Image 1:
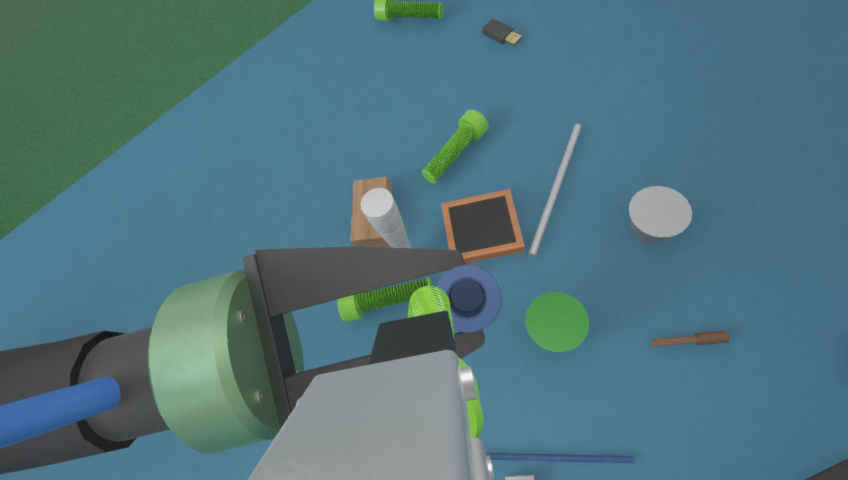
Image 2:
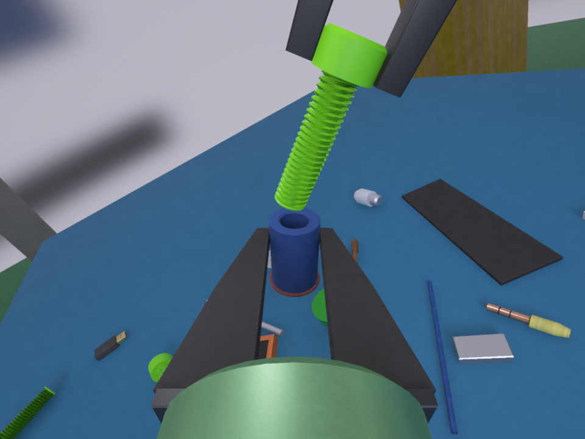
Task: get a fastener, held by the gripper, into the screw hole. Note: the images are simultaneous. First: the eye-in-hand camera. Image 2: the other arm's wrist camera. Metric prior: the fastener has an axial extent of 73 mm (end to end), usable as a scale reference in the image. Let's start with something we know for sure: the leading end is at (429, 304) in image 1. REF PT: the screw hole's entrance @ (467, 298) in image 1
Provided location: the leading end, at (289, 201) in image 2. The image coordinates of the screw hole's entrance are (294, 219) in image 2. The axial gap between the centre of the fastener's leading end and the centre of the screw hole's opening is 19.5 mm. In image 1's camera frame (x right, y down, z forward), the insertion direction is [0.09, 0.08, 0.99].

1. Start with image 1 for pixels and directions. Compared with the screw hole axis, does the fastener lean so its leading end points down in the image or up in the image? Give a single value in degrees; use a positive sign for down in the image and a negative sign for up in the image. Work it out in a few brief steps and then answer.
Leading end at (429, 304)
10 mm back along its center line: (429, 315)
If it were straight, that would be at (427, 305)
The difference has a component of 9.2 px down in the image
At about 2.79 px/mm, that's 9.2 / 2.79 = 3.3 mm
Its rear end leans asin(3.3 / 10) = 19° that way, so its leading end points up in the image
Answer: -19
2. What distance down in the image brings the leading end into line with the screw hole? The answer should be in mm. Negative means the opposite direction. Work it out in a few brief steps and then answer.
Leading end at (429, 304), screw hole at (467, 298)
Gap along the axis ≈ 19.5 mm
Pushed straight in, it lands at (432, 301)
Its miss has a component of 3.3 px down in the image
Scale that way ≈ 2.38 px/mm
Offset = 3.3 / 2.38 = 1.4 mm
Answer: -1.4
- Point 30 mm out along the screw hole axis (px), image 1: (467, 302)
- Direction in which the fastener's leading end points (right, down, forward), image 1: [0.01, -0.25, 0.97]
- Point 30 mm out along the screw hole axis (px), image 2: (294, 169)
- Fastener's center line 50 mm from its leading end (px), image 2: (331, 99)
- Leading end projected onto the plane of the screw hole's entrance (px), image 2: (289, 234)
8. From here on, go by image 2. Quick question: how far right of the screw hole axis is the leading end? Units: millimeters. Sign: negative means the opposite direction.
-2.5
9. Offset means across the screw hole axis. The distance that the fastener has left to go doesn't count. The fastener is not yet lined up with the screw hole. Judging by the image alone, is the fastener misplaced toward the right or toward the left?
Toward the left
